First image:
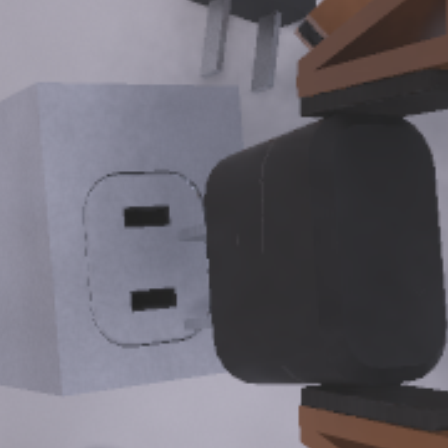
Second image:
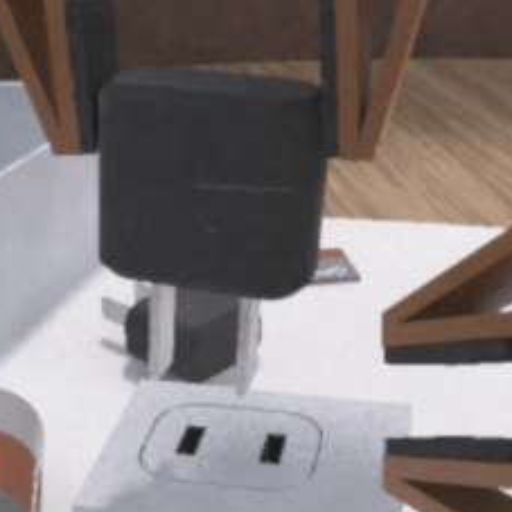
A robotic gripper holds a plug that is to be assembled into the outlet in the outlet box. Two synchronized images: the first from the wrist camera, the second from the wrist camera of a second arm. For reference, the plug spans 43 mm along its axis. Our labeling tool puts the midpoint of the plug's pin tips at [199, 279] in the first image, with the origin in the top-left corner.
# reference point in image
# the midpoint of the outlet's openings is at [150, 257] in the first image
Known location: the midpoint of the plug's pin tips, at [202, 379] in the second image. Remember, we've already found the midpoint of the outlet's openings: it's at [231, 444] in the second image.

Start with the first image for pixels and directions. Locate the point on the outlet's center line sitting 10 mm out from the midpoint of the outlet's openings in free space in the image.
[183, 254]

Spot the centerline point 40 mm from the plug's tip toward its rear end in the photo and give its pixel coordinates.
[371, 248]

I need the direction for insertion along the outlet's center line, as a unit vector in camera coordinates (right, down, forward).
[-0.49, 0.03, 0.87]

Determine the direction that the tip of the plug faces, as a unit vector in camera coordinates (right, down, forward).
[-0.45, 0.09, 0.89]

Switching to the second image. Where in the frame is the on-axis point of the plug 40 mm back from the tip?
[216, 105]

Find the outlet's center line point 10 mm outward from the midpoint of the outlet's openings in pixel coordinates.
[230, 387]

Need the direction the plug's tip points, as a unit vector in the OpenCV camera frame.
[-0.07, 0.85, 0.51]

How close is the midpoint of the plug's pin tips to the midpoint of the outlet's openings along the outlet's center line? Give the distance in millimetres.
11.8 mm

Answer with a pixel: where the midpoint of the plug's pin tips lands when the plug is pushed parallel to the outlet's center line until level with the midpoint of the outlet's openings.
[205, 446]

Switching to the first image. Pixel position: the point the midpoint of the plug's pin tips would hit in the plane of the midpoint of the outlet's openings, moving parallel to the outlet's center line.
[159, 281]

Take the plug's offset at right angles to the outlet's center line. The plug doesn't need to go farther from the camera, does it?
No, it doesn't.

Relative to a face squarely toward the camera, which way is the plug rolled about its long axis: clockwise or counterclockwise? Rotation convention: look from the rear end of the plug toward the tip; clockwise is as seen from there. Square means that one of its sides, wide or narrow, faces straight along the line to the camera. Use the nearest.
clockwise

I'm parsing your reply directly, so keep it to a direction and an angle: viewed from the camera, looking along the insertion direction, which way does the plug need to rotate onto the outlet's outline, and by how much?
counterclockwise 3°

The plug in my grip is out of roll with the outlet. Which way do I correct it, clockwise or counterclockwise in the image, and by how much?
Counterclockwise, by 3°.

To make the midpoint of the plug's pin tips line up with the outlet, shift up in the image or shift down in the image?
up

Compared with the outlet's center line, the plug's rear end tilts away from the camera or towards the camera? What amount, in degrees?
towards, 3°

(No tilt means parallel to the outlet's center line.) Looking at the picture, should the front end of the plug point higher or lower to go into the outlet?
higher

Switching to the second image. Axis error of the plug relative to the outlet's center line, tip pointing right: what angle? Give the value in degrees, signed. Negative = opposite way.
-4
